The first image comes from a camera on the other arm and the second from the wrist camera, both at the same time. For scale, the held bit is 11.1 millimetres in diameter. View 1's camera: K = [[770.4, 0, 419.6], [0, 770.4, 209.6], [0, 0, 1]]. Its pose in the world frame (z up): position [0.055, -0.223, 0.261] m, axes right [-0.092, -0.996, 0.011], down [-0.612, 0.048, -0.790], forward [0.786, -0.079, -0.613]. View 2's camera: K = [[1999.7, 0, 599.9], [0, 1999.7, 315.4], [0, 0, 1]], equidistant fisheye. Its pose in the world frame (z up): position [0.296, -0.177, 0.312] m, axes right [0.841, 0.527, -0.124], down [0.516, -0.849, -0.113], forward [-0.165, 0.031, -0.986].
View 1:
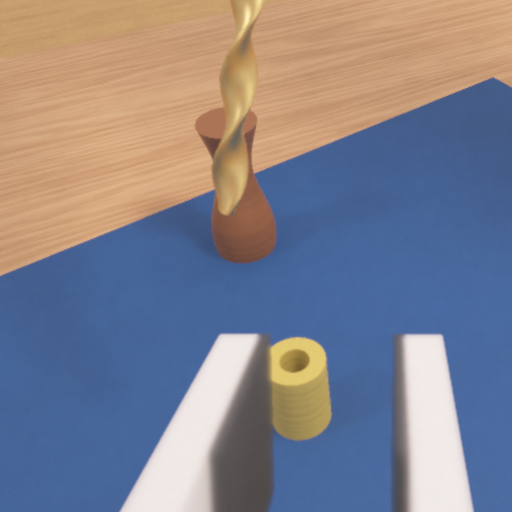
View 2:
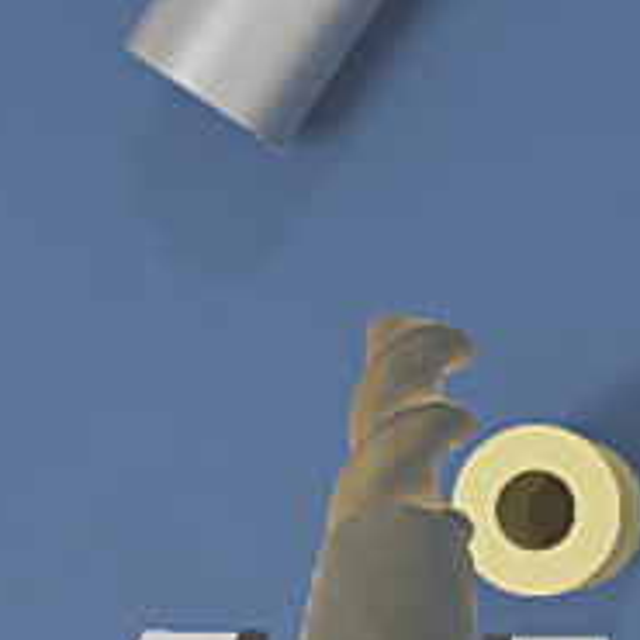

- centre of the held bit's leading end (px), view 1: [226, 209]
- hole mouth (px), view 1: [294, 360]
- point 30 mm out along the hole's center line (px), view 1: [287, 305]
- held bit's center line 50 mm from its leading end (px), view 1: [241, 47]
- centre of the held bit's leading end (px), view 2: [420, 343]
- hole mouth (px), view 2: [535, 510]
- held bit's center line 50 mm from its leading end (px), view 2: [404, 495]
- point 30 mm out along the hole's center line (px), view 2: [498, 506]
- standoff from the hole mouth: 80.3 mm
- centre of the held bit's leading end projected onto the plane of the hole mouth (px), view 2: [541, 399]
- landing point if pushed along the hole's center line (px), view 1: [257, 378]
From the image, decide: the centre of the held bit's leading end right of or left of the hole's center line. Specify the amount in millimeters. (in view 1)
left, 14.7 mm
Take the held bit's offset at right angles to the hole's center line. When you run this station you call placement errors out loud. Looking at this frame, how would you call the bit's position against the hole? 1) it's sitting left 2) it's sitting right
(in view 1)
1
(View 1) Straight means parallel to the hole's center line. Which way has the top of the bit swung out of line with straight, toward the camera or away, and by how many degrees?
Away from the camera, 17°
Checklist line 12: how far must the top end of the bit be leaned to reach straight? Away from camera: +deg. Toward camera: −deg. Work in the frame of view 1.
-17°
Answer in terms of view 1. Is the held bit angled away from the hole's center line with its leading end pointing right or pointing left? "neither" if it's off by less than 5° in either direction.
left
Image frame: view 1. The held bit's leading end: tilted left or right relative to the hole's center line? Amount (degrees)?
left, 14°
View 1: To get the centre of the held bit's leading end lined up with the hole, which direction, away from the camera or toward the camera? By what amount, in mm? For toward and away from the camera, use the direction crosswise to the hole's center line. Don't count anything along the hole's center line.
away, 5.2 mm
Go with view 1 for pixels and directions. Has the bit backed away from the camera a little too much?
No
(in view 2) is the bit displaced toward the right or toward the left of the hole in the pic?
toward the right
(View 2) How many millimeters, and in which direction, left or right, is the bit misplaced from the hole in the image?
0.8 mm, right
